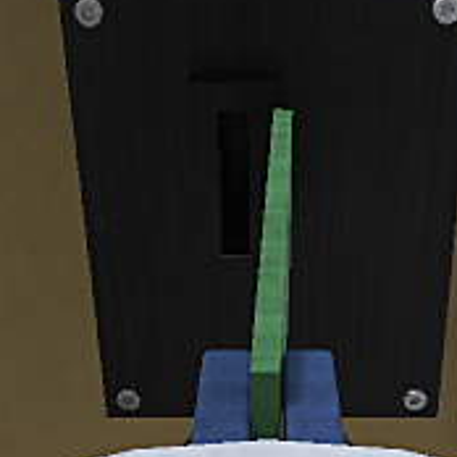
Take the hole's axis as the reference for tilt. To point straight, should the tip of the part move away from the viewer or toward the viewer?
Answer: away
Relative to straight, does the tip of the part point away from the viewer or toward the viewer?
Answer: toward
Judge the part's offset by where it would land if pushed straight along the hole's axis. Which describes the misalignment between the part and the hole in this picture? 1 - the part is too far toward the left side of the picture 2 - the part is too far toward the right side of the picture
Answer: 2
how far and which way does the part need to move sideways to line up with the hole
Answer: 8.7 mm left
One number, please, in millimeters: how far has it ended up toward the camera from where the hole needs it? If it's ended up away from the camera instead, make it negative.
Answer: +3.7 mm
